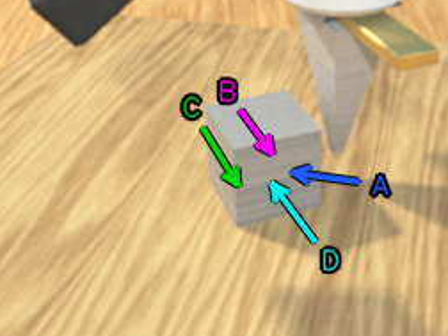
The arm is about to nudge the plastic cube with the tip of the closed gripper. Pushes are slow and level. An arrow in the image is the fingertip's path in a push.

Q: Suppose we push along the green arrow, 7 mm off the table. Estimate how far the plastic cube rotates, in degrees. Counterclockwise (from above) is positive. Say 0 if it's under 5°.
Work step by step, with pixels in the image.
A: The push goes from [203, 129] to [237, 184].
In the image, it goes mostly down.
The center of mass is at [262, 156]. Projected to the push's height, it's at [263, 179].
The push's line passes left of the center of mass.
Pushing down, left of the center of mass, turns it counterclockwise.
Answer: 28
